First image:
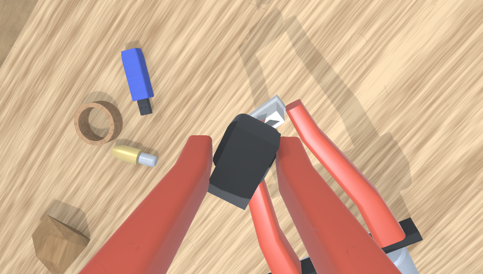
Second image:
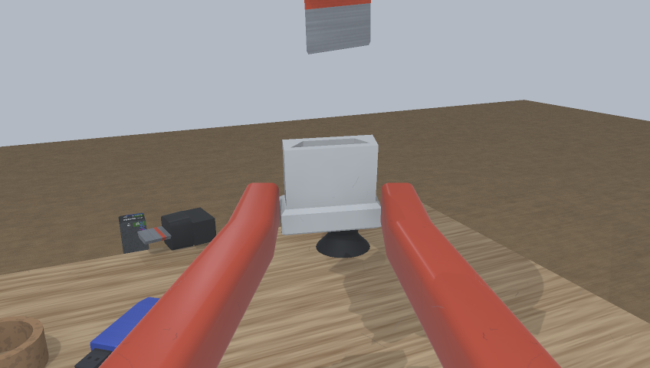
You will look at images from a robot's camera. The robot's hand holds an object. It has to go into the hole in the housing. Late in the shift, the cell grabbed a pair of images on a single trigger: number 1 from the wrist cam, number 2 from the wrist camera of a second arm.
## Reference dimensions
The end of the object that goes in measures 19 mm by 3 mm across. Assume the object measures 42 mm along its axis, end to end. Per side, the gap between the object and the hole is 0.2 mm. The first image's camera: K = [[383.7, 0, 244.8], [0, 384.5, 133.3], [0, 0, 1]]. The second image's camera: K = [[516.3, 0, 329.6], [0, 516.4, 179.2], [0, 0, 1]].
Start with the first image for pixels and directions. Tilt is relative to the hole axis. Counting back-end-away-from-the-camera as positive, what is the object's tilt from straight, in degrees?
-2 degrees

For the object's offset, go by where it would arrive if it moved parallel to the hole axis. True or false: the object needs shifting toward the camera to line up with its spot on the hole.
False

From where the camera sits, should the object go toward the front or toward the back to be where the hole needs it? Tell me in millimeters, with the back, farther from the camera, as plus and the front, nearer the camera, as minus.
+7.1 mm

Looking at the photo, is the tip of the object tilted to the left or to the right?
To the right.

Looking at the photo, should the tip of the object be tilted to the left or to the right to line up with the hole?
To the left.

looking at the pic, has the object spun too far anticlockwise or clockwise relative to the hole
anticlockwise

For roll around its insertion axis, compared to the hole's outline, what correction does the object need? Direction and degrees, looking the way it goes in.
Clockwise 27°
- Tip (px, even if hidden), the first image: (254, 130)
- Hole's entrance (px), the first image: (261, 129)
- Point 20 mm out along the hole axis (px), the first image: (259, 145)
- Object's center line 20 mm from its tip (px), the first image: (248, 146)
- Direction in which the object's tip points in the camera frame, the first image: [0.13, -0.30, 0.95]
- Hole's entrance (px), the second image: (329, 142)
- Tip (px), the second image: (336, 48)
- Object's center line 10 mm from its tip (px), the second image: (335, 5)
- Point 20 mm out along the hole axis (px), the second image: (330, 62)
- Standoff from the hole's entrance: 21.3 mm
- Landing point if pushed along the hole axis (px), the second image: (335, 130)
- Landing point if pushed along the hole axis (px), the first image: (256, 115)

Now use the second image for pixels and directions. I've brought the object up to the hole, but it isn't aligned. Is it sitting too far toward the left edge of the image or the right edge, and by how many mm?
The right edge, 1.4 mm

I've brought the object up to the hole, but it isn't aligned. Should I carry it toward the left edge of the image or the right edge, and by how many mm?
The left edge, 1.4 mm
